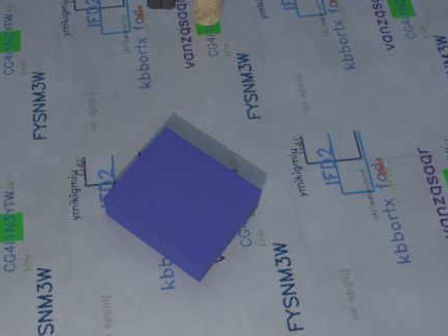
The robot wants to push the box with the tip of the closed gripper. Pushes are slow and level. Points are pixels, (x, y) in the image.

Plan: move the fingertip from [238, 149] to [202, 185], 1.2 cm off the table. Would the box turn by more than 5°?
No.
